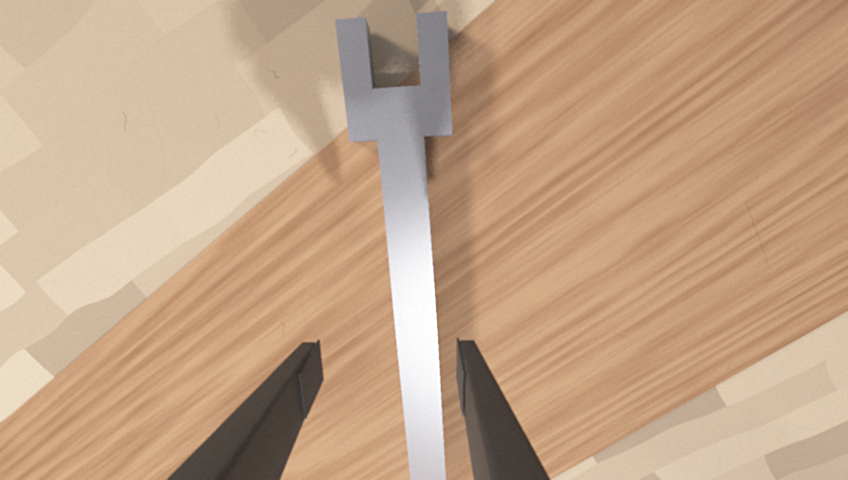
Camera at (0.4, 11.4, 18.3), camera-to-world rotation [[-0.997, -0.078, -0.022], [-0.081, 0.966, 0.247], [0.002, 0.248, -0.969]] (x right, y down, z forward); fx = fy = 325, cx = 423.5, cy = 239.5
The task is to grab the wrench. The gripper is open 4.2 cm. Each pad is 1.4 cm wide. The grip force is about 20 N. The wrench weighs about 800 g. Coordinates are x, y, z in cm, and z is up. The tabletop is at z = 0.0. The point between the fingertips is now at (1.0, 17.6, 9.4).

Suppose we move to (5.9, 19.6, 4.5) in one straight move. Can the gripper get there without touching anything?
Yes

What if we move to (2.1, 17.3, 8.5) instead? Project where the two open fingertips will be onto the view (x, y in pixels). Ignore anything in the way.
(296, 332) and (421, 331)

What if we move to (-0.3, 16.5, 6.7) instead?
(377, 296) and (486, 295)

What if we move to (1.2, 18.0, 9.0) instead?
(321, 363) and (449, 362)

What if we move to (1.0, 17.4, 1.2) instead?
(366, 268) and (442, 267)

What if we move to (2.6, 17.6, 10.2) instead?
(258, 373) and (404, 371)

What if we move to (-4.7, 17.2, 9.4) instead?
(504, 361) and (638, 359)

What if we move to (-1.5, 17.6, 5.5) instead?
(408, 309) and (506, 308)

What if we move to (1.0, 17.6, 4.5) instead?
(354, 295) and (445, 294)
